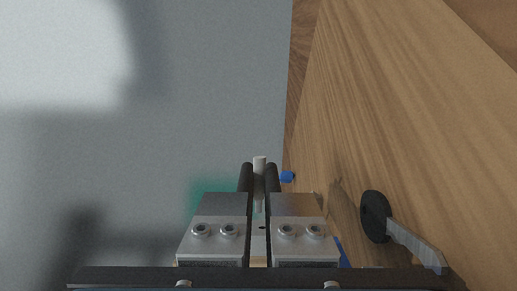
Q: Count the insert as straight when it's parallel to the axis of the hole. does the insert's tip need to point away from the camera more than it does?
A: no
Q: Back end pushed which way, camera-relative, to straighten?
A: Away from the camera.
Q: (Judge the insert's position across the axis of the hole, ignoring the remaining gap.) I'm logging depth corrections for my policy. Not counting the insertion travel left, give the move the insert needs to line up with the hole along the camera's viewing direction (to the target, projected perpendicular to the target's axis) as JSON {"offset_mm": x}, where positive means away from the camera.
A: {"offset_mm": -5.7}
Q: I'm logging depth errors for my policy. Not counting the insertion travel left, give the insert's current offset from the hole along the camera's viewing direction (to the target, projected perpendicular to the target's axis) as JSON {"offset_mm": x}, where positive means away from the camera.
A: {"offset_mm": 5.7}
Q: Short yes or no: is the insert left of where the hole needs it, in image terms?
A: Yes
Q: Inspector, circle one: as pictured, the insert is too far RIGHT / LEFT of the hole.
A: Left
